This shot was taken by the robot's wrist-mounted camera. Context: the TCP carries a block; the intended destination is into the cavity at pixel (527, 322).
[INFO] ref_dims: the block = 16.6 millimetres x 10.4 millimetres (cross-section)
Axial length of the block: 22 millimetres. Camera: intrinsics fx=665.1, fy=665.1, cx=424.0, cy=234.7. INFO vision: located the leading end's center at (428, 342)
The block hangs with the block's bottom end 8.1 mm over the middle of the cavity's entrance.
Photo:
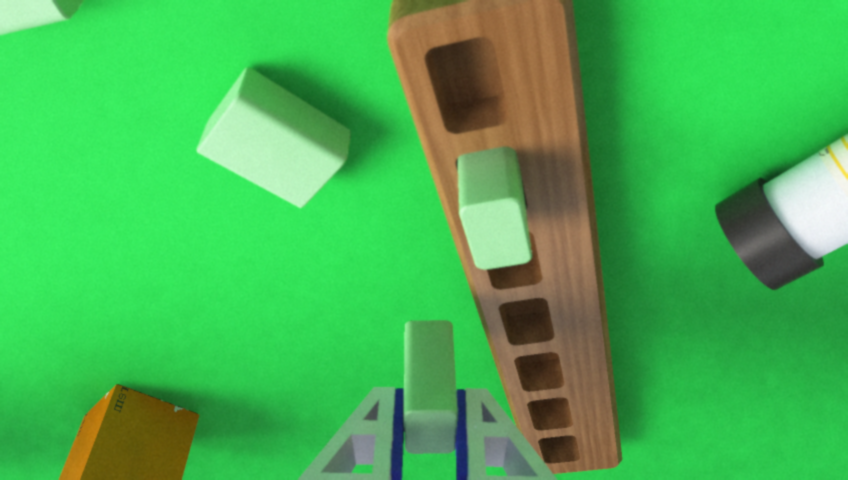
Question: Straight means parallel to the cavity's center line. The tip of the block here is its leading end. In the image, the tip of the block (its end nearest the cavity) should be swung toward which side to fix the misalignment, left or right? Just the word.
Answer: right
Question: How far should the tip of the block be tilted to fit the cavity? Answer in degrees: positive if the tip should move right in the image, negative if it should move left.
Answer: +2°
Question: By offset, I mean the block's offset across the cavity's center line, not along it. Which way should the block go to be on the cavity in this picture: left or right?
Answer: right
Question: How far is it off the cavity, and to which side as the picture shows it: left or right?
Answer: 22.7 mm to the left
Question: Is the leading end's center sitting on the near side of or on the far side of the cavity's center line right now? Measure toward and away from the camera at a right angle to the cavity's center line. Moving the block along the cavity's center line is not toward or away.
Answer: Near side
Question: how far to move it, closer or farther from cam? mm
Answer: farther, 5.2 mm
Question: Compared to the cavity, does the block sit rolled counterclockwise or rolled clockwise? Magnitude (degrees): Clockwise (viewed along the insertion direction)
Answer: Clockwise, 15°
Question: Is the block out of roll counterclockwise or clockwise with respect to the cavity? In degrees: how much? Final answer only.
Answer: Clockwise, 15°
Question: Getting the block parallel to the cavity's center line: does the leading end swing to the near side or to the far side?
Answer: Near side
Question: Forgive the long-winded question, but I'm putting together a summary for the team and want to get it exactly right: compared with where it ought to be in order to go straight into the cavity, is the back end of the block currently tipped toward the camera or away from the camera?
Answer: Toward
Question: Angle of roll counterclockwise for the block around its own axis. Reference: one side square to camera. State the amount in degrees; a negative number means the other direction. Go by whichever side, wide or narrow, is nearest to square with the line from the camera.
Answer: -1
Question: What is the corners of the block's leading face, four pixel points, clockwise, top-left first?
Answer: (404, 319), (453, 319), (450, 364), (406, 364)
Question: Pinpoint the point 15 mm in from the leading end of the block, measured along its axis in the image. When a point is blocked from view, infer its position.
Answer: (429, 401)
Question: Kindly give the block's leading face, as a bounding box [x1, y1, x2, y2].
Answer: [404, 319, 453, 364]
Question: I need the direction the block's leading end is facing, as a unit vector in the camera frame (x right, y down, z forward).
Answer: [-0.01, -0.70, 0.72]
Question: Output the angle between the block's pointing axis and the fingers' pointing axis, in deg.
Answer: 2°
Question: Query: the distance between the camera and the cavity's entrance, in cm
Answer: 15.9 cm
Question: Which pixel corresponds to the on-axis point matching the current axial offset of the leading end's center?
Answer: (530, 351)
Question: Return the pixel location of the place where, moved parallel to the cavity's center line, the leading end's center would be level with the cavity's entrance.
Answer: (428, 313)
